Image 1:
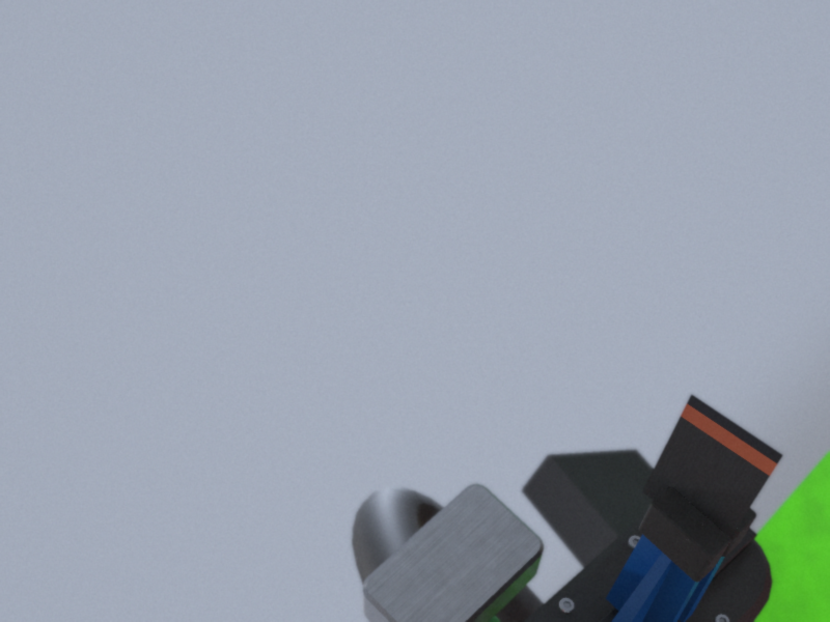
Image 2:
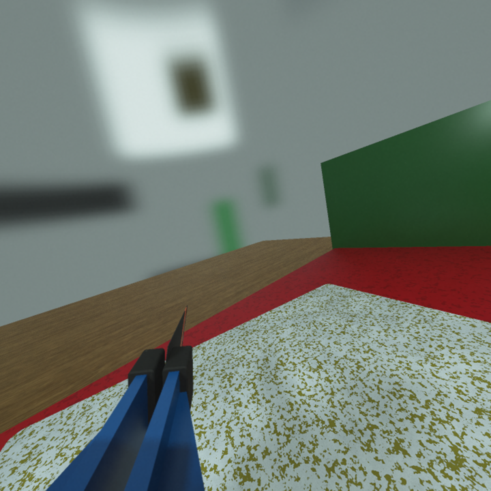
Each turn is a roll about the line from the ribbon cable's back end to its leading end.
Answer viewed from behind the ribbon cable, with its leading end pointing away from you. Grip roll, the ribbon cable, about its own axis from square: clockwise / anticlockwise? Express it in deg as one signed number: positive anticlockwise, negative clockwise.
-8.6
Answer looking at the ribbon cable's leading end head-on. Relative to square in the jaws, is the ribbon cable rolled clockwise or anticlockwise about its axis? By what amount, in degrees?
anticlockwise, 8.6 degrees
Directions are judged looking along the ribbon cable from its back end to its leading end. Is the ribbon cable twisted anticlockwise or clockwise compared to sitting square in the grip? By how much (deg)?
clockwise, 8.6 degrees
